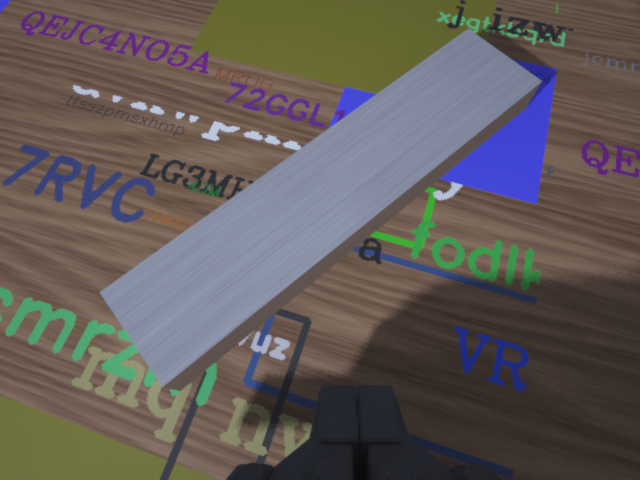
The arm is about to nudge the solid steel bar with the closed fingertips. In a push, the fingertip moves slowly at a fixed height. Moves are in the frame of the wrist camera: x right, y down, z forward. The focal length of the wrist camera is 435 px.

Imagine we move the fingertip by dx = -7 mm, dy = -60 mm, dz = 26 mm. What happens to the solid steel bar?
It slides, and turns clockwise by about 15° (seen from above).

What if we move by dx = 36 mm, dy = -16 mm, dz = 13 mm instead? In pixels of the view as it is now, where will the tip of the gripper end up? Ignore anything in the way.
(476, 344)

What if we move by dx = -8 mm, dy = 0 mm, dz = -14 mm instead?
(326, 445)
